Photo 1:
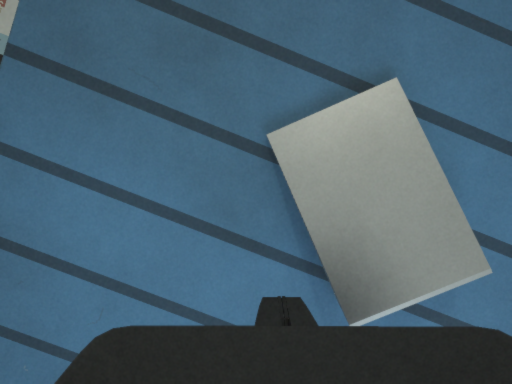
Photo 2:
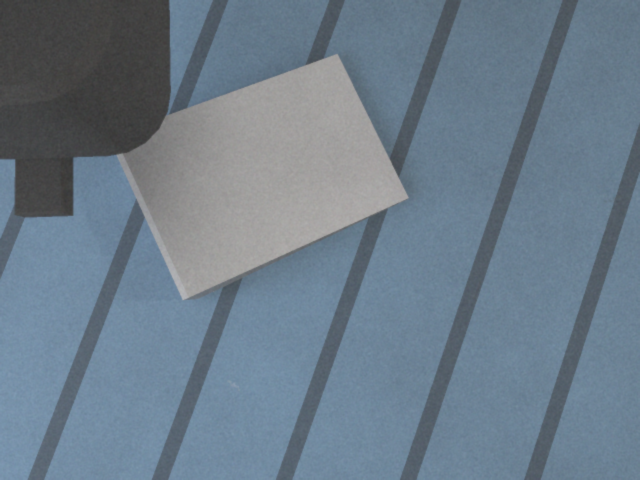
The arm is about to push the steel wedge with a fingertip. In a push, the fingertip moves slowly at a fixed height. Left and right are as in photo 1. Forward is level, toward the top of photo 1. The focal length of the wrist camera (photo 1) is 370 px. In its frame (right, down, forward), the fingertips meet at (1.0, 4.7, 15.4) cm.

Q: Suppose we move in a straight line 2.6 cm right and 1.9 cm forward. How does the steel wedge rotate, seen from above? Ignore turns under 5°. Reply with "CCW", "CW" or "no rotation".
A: no rotation

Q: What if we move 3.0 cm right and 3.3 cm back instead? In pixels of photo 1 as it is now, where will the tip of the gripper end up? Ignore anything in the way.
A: (351, 378)
